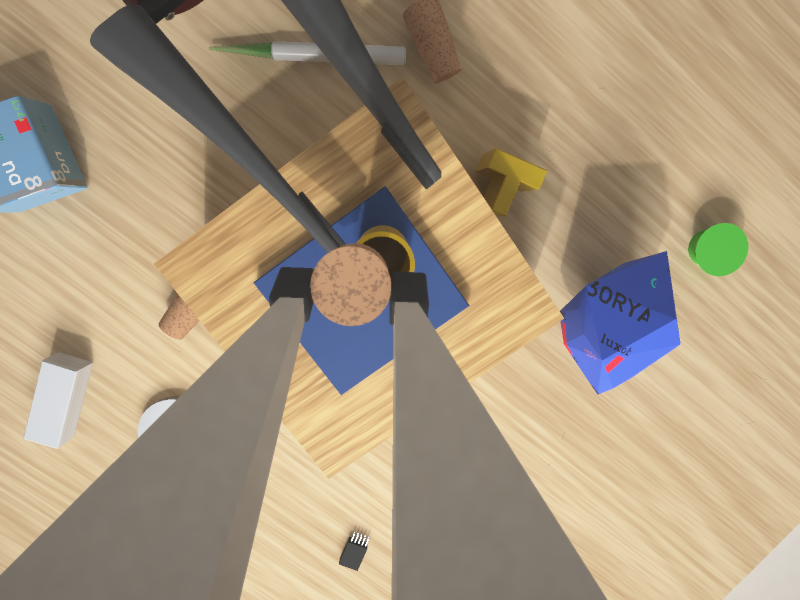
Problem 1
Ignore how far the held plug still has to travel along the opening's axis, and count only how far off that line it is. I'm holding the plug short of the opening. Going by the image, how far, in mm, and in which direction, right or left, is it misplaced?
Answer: 7.7 mm, left
